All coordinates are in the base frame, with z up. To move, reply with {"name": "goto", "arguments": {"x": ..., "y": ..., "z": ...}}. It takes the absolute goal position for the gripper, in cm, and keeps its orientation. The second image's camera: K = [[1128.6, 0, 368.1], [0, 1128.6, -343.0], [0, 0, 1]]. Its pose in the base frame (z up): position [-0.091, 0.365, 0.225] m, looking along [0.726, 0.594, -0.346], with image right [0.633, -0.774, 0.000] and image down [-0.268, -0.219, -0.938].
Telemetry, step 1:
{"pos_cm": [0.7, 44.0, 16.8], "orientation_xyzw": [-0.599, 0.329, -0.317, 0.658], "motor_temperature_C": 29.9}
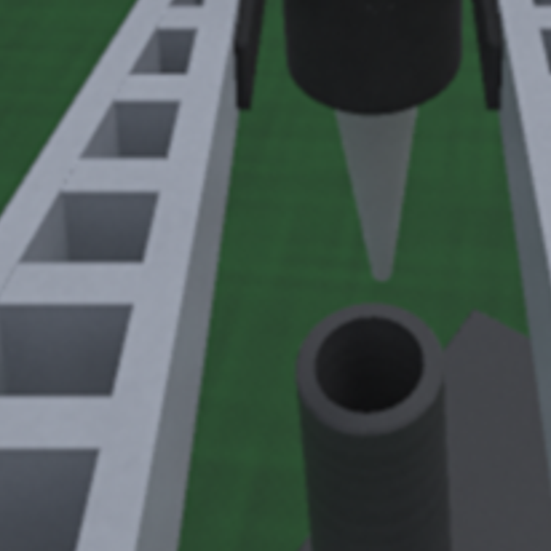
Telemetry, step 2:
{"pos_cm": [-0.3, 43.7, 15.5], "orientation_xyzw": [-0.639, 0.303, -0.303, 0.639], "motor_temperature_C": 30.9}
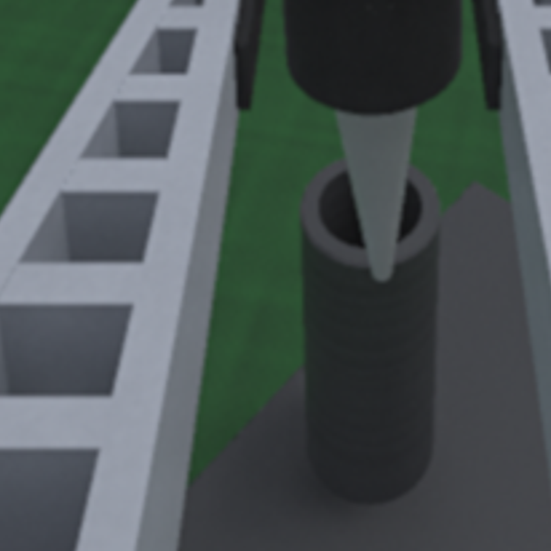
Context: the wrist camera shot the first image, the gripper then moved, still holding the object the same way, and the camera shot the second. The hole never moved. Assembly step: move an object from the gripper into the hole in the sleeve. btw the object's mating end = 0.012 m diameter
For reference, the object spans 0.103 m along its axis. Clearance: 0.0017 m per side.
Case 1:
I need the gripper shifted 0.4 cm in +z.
{"name": "goto", "arguments": {"x": -0.3, "y": 43.7, "z": 15.9}}
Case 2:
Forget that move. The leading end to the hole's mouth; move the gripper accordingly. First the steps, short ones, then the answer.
Now at [-0.3, 43.7, 15.5]
Move by [1.2, 1.2, -0.6]
x: -0.3 + 1.2 = 0.9
y: 43.7 + 1.2 = 44.9
z: 15.5 - 0.6 = 14.9
Final answer: {"name": "goto", "arguments": {"x": 0.9, "y": 44.9, "z": 14.9}}
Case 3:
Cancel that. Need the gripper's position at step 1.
[0.7, 44.0, 16.8]
